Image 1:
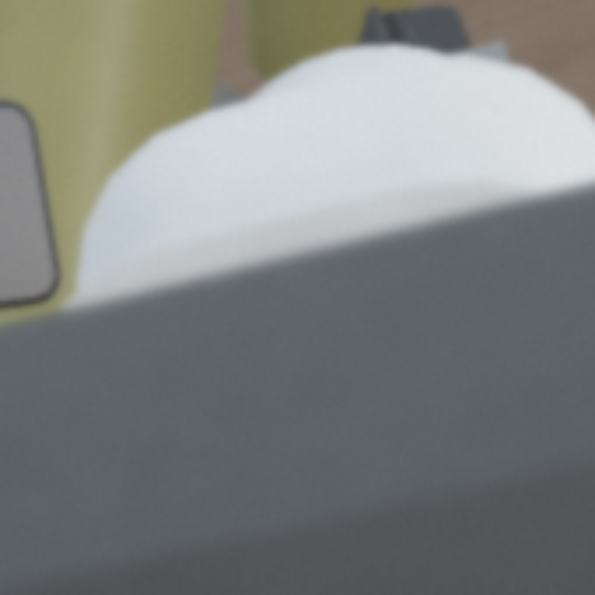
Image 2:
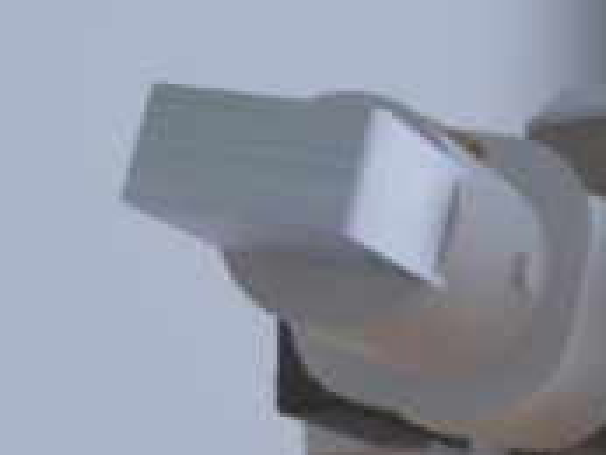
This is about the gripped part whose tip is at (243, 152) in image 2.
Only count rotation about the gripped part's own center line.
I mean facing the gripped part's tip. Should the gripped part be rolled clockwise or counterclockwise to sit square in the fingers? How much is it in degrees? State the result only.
counterclockwise, 15°
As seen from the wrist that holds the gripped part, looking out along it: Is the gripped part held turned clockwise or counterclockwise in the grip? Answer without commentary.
counterclockwise
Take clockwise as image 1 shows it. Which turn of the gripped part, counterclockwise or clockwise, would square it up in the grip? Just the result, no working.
clockwise
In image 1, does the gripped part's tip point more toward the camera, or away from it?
away
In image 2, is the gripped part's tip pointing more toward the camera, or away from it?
toward
